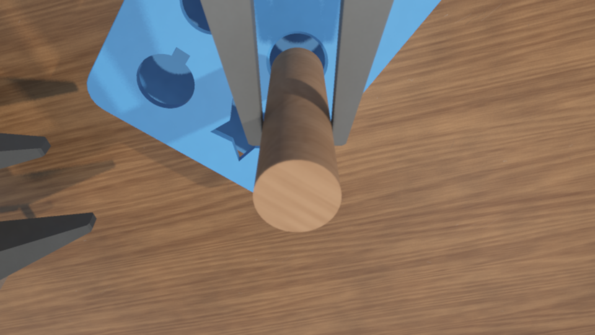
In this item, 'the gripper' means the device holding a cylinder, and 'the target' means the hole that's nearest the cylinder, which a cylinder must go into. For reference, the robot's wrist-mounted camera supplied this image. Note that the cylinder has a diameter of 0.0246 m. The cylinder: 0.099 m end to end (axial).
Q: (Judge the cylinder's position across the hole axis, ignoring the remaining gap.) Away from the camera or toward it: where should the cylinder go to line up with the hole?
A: Away from it

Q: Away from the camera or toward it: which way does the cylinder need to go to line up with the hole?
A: away

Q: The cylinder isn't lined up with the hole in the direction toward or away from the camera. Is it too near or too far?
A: Too near
